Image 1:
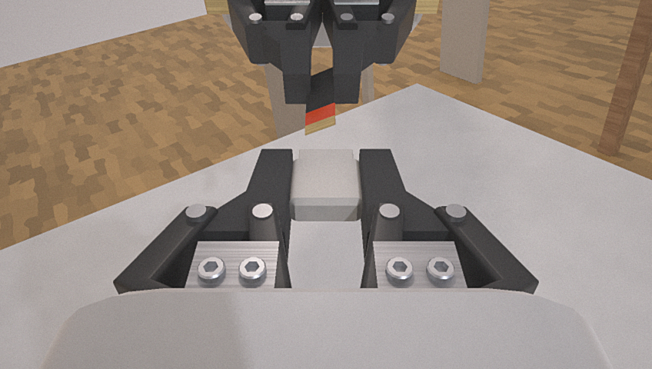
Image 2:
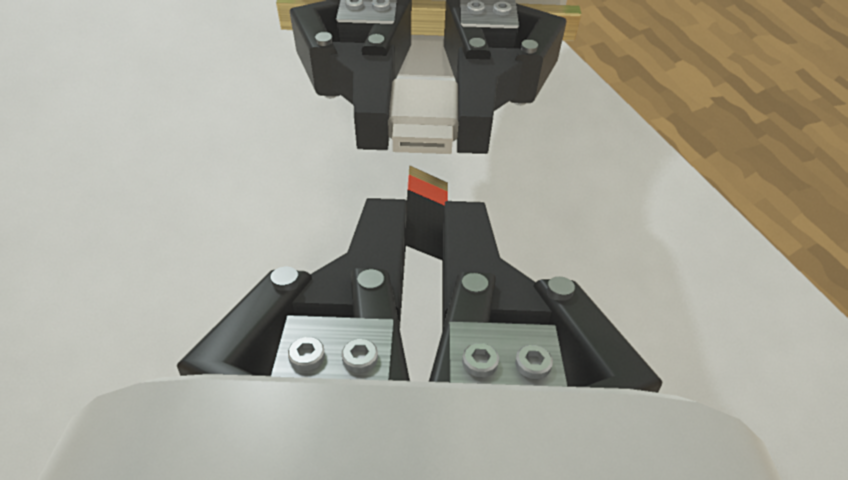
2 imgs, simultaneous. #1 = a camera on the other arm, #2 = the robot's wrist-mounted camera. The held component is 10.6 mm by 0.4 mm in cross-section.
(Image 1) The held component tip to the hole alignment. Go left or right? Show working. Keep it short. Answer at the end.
Tip at [319, 129], hole at [326, 156]
Gap along the axis ≈ 12.0 mm
Pushed straight in, it lands at [319, 152]
Its miss has a component of 6.5 px left
Scale that way ≈ 3.39 px/mm
Offset = 6.5 / 3.39 = 1.9 mm
Final answer: right

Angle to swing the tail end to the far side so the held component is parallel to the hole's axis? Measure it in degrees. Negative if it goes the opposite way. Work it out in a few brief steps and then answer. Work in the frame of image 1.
Tip at [319, 129]
20 mm back along its center line: [320, 89]
If it were straight, that would be at [320, 97]
The difference has a component of 9.2 px to the near side
At about 2.58 px/mm, that's 9.2 / 2.58 = 3.6 mm
Its tail end leans asin(3.6 / 20) = 10° that way, so its tip points to the far side
Final answer: 10

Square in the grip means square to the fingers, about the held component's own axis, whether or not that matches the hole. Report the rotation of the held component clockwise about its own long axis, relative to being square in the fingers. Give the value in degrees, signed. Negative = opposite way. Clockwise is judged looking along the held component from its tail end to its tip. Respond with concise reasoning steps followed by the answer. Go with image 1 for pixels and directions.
Across its tip, its midline runs from [305, 135] to [335, 124]
Square in the fingers, that would run from [303, 129] to [336, 129]
So it's rolled about 26° clockwise
Final answer: 26

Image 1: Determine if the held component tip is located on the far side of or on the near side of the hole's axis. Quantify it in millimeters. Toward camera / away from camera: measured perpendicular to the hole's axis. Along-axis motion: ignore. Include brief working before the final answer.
Image 1: tip at [319, 129], hole at [326, 156]
Image 2: tip at [428, 174], hole at [422, 145]
Let g be the gap along the axis, d the offset away from image 1's camera, and s the offset to the right in image 1
s ≈ -1.9 mm
In image 1 it looks 8.4 mm out along the axis: 0.6 g - 0.8 d - 0.01 s = 8.4
In image 2 it looks 6.9 mm out along the axis: 0.67 g + 0.74 d + 0.02 s = 6.9
Solving: g = 12.0 mm, d = -1.5 mm
Final answer: near side, 1.5 mm

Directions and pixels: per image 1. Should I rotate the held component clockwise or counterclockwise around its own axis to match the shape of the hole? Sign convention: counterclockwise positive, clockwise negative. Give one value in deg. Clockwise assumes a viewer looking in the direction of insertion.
26
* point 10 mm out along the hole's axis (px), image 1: [326, 137]
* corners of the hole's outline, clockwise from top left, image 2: [400, 142], [444, 144], [444, 148], [400, 146]
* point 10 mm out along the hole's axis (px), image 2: [421, 172]
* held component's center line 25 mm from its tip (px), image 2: [426, 240]
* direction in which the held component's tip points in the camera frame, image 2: [0.02, -0.65, 0.76]
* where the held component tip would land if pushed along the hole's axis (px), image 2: [429, 141]
